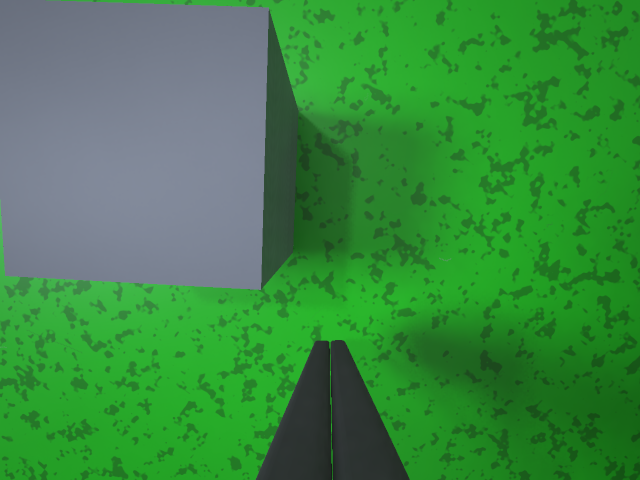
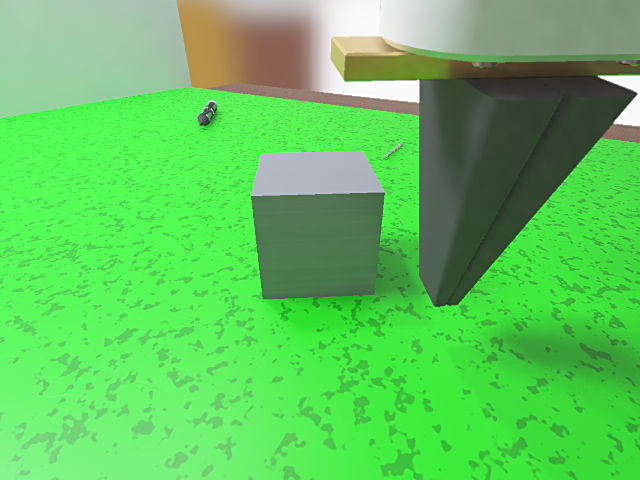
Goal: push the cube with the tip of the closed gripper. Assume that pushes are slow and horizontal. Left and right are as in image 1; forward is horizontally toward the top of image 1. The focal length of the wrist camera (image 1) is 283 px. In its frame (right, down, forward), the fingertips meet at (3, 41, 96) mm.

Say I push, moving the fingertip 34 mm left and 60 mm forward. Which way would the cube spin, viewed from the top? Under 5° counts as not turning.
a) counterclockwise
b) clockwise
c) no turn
a
